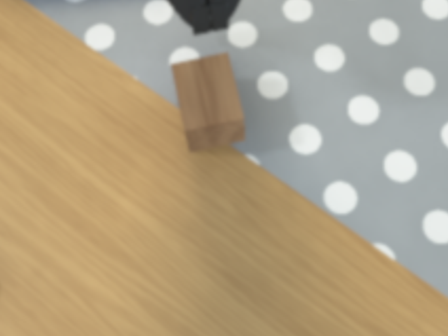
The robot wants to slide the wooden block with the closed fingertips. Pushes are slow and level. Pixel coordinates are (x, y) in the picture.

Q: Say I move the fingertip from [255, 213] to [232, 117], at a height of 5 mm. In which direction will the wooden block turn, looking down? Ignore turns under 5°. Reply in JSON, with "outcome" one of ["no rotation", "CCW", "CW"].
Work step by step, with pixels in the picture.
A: In the picture, it goes mostly up.
The center of mass is at [208, 102]. Projected to the push's height, it's at [209, 110].
The push's line passes right of the center of mass.
Pushing up, right of the center of mass, turns it counterclockwise.
Answer: {"outcome": "CCW"}
